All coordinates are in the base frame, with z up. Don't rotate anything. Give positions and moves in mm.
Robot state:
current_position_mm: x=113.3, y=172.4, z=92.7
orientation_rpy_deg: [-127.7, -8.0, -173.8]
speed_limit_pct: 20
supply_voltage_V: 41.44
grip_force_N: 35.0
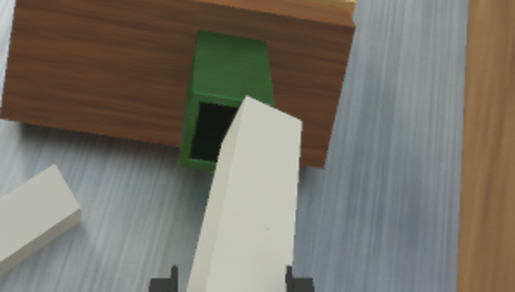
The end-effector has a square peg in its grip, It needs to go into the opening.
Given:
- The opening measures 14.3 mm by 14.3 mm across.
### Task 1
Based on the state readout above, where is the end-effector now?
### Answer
x=113.3, y=172.4, z=92.7
